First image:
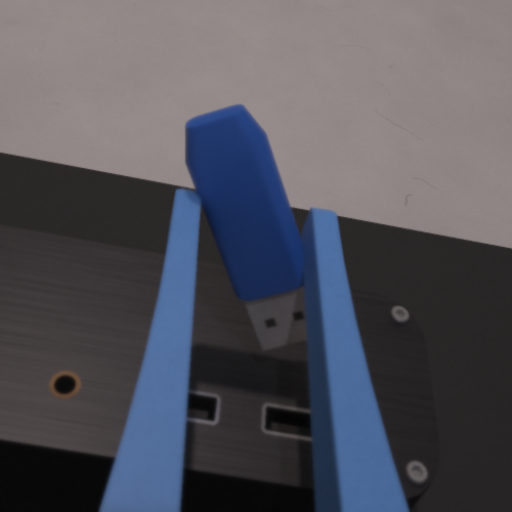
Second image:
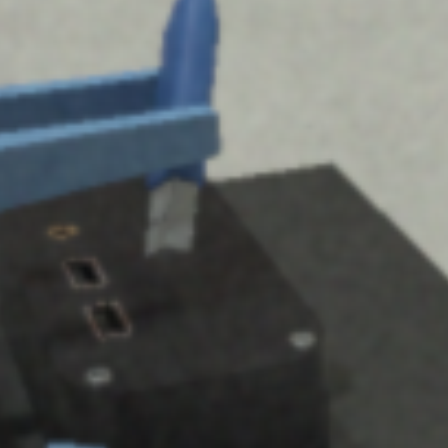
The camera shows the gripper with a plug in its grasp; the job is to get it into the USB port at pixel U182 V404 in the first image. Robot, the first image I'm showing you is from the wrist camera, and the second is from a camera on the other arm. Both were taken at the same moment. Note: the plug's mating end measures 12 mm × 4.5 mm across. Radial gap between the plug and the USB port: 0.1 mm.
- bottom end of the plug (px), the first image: [292, 337]
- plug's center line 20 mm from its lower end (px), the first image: [261, 247]
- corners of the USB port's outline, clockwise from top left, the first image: [151, 386], [217, 397], [214, 421], [147, 410]
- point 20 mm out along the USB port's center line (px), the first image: [199, 341]
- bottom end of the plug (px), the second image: [167, 254]
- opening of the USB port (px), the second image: [84, 273]
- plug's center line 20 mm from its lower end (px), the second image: [179, 141]
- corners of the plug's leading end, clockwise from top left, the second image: [144, 256], [165, 247], [190, 251], [169, 260]
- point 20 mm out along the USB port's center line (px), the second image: [73, 169]
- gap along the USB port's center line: 9 mm
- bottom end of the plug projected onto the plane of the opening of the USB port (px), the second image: [171, 301]
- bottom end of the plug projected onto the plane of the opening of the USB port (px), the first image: [282, 363]
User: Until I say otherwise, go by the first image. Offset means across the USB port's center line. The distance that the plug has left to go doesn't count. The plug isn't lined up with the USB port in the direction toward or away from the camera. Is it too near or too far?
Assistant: Too far
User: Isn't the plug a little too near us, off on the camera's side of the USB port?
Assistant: No
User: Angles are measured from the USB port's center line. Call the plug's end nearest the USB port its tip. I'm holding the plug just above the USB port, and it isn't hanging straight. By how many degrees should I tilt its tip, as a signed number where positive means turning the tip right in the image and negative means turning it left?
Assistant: -33°
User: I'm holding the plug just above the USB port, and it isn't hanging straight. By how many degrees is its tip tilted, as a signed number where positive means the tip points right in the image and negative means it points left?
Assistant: 33°
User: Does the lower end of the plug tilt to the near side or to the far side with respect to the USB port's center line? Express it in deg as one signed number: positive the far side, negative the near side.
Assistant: -13
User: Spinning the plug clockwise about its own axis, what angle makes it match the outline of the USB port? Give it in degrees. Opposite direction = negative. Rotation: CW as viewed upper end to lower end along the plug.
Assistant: +4
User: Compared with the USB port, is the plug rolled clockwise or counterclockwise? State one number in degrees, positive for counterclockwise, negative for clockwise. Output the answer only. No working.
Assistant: +4
